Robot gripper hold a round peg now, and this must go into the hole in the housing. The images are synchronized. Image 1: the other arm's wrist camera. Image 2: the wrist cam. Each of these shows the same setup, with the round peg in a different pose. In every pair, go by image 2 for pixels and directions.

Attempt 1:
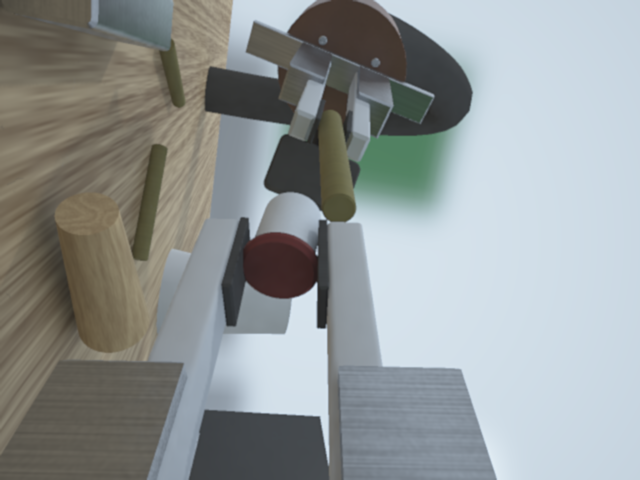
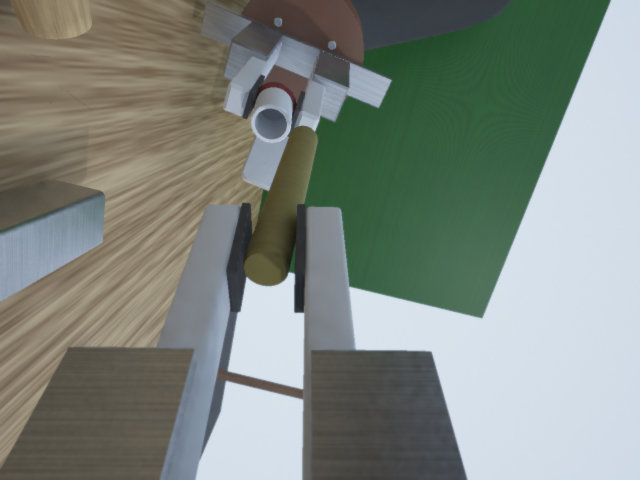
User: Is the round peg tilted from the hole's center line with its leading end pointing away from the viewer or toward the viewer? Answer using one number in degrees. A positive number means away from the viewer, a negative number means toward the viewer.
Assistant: 2

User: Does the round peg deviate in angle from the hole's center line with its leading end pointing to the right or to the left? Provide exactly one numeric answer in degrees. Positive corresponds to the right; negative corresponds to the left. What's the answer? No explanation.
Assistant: 6

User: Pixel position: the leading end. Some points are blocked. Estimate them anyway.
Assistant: (303, 138)

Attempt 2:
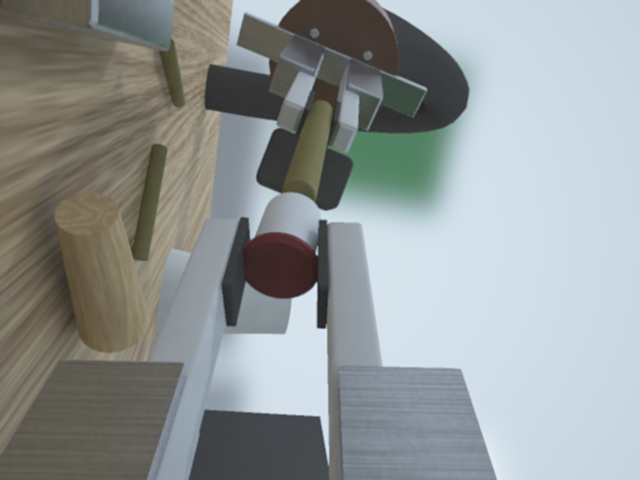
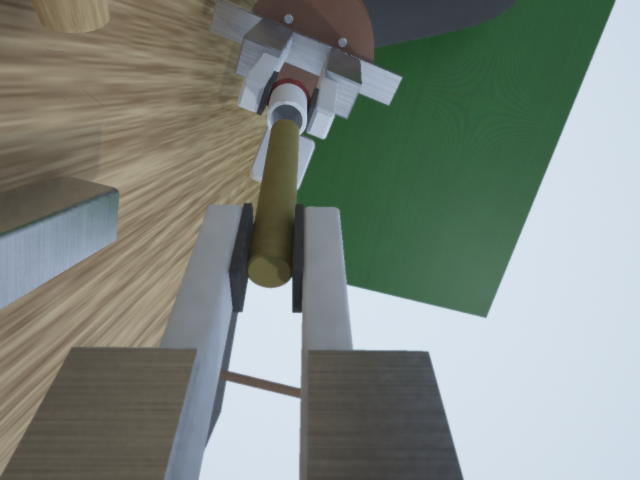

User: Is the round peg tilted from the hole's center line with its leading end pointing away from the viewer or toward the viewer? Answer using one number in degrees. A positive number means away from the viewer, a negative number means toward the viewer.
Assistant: 0

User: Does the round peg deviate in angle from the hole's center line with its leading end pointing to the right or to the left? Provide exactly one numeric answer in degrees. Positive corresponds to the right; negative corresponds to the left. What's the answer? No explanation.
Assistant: 0

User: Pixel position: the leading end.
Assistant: (285, 132)
